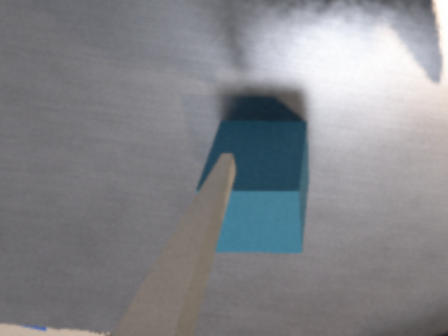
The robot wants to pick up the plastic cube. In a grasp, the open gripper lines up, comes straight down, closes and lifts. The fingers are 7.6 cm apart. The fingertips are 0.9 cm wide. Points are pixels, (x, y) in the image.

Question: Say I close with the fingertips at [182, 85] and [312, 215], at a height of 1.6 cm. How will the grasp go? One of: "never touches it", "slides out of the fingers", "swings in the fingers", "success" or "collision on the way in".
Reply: success
